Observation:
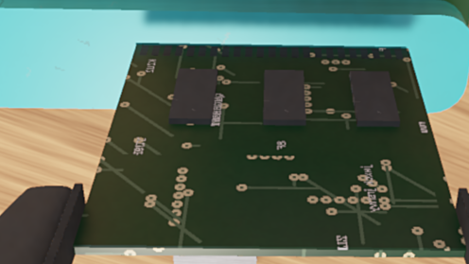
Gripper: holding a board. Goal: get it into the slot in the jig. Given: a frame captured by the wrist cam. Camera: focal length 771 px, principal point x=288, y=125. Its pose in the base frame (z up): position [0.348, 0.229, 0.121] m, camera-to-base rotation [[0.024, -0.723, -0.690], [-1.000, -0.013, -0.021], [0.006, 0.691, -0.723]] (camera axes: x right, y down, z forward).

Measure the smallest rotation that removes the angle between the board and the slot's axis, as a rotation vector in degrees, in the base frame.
[0, 3, 0]
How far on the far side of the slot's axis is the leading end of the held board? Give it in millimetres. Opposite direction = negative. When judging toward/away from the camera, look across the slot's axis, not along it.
-2.7
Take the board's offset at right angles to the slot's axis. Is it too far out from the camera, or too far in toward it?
Too far in toward the camera, 2.7 mm.
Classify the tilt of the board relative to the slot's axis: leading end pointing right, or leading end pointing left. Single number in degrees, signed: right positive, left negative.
0
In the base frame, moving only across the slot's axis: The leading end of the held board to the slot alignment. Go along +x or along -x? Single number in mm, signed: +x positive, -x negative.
-2.7
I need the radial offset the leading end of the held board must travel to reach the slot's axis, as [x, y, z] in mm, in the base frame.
[-2.7, 0.2, 0.6]
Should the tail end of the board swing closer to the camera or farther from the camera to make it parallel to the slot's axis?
Closer
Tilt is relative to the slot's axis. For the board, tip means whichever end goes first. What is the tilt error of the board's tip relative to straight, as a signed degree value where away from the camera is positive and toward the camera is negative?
-3°
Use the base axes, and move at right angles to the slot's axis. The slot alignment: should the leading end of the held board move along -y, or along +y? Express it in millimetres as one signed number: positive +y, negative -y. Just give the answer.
+0.2
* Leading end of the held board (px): x=272, y=50
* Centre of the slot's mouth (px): x=271, y=52
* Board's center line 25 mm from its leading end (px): x=272, y=131
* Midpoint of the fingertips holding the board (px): x=271, y=202
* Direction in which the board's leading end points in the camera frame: [-0.01, -0.57, 0.82]
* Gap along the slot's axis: 4.6 mm
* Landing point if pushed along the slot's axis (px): x=273, y=38
